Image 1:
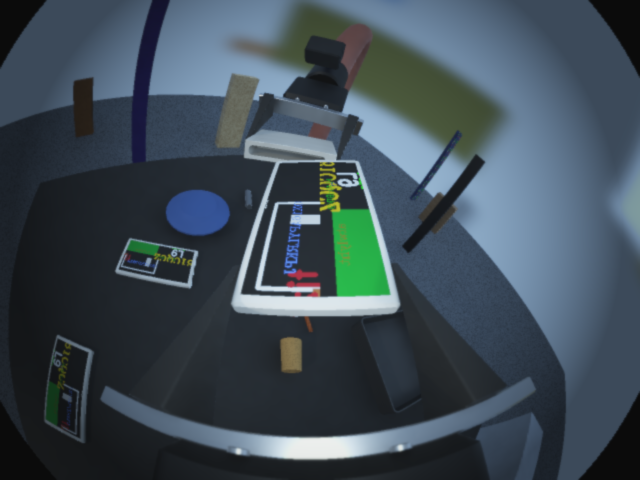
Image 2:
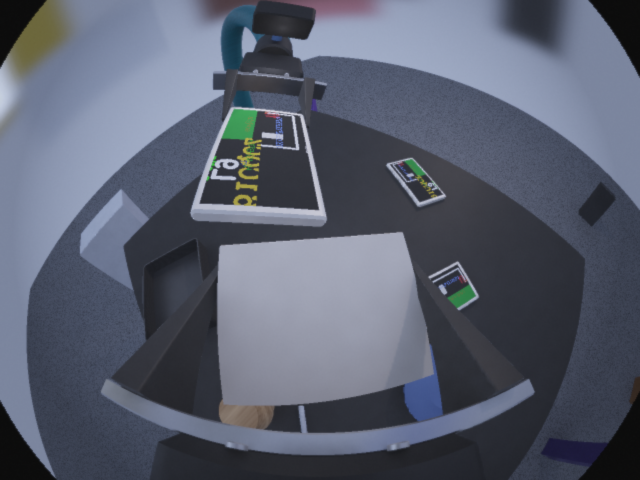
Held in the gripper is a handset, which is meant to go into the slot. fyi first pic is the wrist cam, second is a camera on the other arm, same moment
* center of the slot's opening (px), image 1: (286, 155)
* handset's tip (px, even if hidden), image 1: (317, 164)
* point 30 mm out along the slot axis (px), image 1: (281, 164)
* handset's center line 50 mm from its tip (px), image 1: (316, 196)
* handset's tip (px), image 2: (259, 219)
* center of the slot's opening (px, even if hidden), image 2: (319, 246)
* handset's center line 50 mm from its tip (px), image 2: (262, 161)
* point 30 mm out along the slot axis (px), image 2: (312, 195)
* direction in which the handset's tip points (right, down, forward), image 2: [0.14, 0.80, -0.58]
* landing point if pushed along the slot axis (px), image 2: (258, 249)
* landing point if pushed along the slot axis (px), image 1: (317, 159)
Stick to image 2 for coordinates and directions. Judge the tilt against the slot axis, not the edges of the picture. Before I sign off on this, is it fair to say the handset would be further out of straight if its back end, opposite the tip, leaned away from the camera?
Yes
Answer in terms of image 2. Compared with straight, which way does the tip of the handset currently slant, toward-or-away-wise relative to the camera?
Toward the camera
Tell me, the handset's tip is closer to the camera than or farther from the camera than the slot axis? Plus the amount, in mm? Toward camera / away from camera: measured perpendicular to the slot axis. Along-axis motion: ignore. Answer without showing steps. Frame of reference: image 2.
closer, 1 mm
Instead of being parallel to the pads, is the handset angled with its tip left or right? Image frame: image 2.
left
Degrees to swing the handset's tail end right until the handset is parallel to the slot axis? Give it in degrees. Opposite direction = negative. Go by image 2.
0.8
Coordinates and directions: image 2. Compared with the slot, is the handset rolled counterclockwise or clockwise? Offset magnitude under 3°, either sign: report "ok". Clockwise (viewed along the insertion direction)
counterclockwise
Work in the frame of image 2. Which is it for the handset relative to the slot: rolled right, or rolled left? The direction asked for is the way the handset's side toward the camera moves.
right
